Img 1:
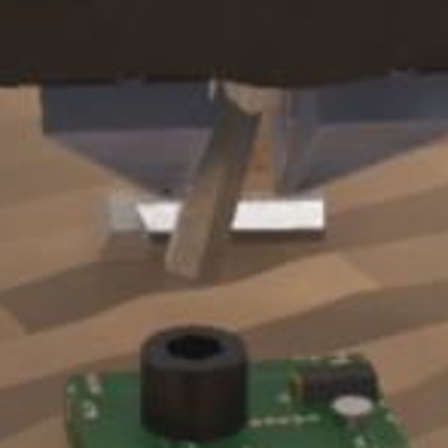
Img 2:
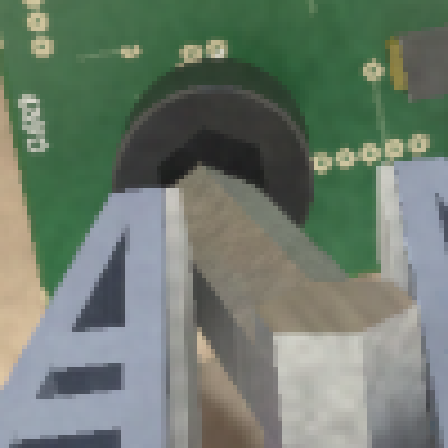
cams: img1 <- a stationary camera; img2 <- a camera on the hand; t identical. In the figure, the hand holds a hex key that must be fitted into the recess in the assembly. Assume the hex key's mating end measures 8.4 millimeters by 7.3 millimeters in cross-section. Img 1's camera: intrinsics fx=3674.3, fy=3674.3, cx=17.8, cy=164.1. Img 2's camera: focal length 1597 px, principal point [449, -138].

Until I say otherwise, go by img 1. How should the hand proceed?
Tilt the hex key's tail end 13.1° left, pivoting on its leading end. Twist it 4.8° counterclockwise, as seen from its tail end. Move the hex key 0.5 mm toward the camera. Then push it straight in.
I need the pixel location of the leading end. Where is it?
[191, 272]
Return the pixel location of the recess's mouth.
[194, 347]
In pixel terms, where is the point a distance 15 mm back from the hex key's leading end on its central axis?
[216, 175]
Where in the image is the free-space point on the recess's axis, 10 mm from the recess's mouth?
[194, 283]
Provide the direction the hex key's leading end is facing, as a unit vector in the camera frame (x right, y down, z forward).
[-0.21, 0.91, 0.36]
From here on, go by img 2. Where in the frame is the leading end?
[204, 222]
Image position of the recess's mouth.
[213, 185]
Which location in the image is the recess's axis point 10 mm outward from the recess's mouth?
[210, 223]
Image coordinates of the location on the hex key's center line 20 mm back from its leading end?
[276, 309]
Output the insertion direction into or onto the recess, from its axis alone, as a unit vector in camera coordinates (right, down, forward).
[-0.13, -0.07, 0.99]
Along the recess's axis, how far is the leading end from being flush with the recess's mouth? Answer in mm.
11.5 mm
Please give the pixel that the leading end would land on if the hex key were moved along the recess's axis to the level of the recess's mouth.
[208, 178]
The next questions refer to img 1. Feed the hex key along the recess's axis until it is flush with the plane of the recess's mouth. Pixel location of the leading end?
[191, 345]
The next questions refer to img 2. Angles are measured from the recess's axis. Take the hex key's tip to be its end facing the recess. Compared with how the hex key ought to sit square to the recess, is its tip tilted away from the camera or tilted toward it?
Away from the camera
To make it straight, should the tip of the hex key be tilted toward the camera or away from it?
The tip should be tilted 2.7° toward the camera.
